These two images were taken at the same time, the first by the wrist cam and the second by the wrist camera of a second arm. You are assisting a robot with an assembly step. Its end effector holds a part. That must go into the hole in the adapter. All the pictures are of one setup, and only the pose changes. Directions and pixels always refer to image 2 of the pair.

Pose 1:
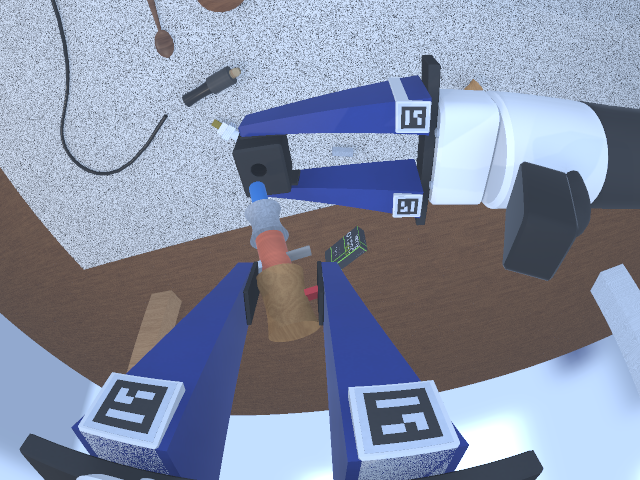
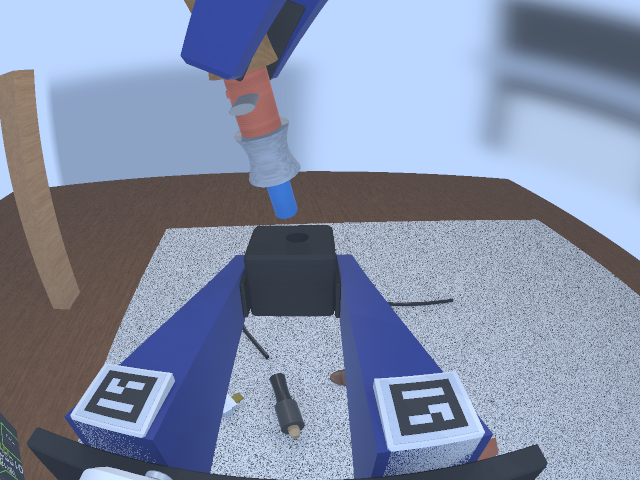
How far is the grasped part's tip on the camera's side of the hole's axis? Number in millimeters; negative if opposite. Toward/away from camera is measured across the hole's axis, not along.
-1.1
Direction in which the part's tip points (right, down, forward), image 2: [0.20, 0.74, 0.65]

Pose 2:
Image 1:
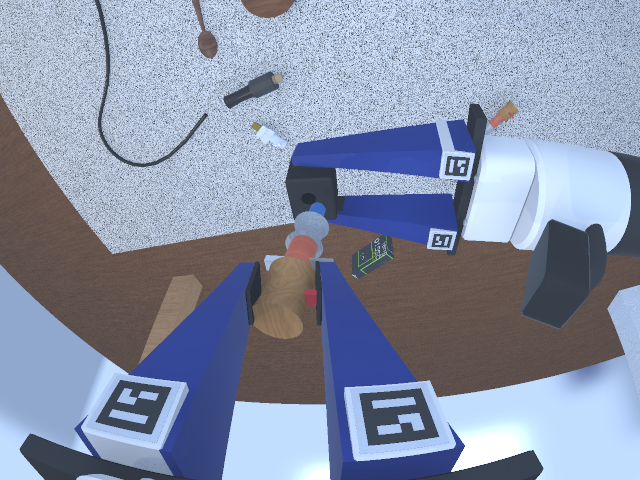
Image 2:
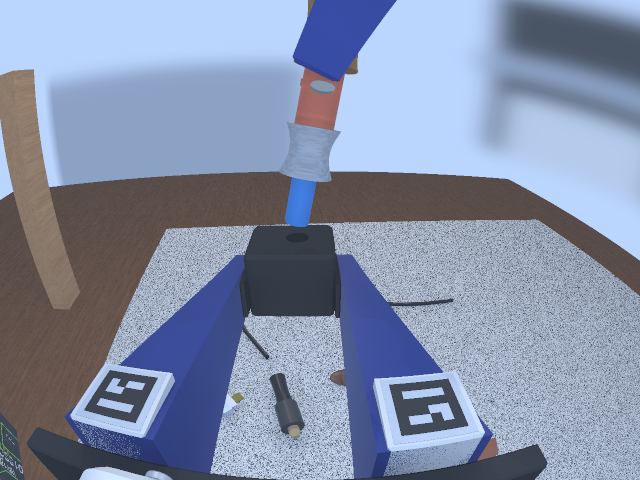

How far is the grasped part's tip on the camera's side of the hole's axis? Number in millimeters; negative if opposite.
+6.3
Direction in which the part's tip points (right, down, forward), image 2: [-0.18, 0.92, 0.35]

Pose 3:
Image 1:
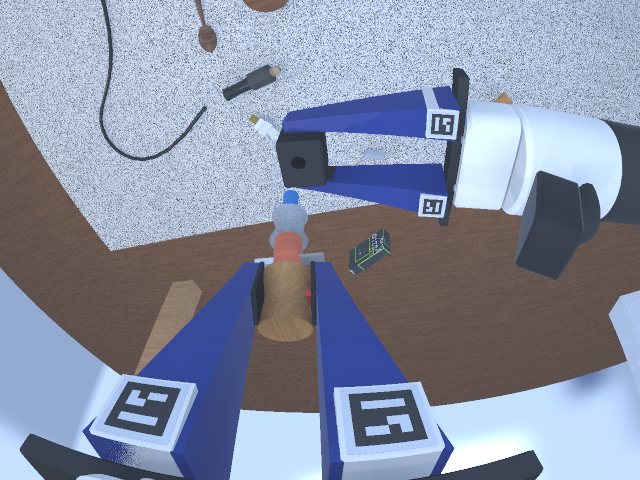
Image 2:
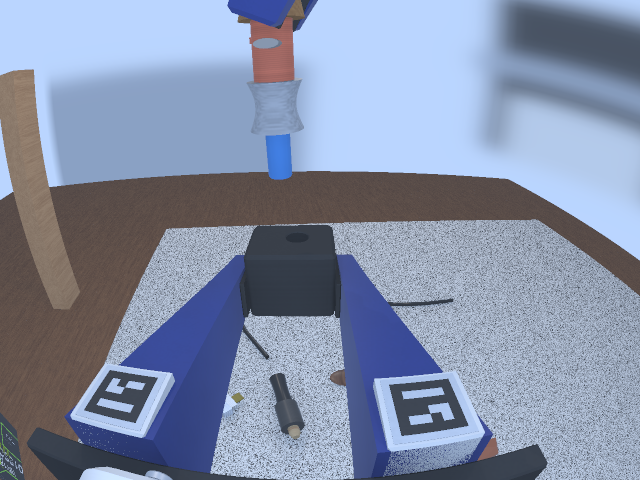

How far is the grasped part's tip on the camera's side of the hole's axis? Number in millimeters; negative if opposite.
-2.3
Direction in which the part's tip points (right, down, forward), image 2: [0.03, 0.84, 0.55]
